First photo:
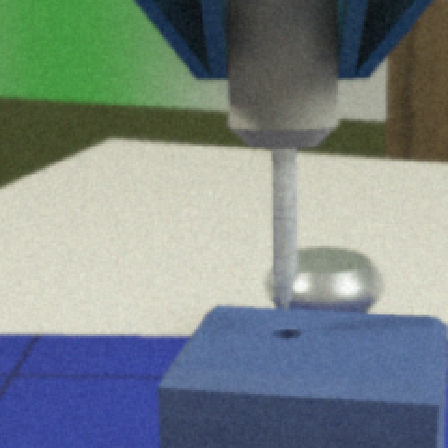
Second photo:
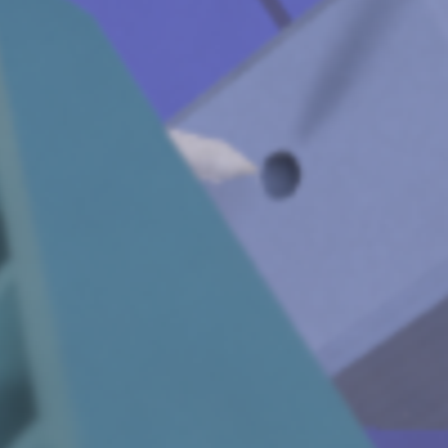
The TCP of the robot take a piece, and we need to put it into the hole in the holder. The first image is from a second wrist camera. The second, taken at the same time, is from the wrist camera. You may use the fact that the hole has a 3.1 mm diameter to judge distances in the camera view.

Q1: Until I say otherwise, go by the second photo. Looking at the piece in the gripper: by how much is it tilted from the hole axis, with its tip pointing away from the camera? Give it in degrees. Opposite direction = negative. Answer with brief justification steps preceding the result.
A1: Tip at [256, 170]
10 mm back along its center line: [151, 145]
If it were straight, that would be at [161, 158]
The difference has a component of 11.7 px away from the camera
At about 13.06 px/mm, that's 11.7 / 13.06 = 0.9 mm
Its rear end leans asin(0.9 / 10) = 5° that way, so its tip points towards the camera
Answer: -5
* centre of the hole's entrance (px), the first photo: [285, 332]
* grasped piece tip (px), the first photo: [285, 310]
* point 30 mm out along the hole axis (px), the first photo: [285, 31]
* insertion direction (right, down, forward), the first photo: [0.00, 0.94, 0.33]
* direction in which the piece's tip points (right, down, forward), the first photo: [0.01, 0.97, 0.22]
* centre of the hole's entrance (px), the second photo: [278, 174]
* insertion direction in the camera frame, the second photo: [0.66, 0.11, 0.75]
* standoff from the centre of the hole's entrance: 2.3 mm
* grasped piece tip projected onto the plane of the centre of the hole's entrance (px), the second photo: [276, 173]
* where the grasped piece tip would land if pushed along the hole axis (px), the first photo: [285, 331]
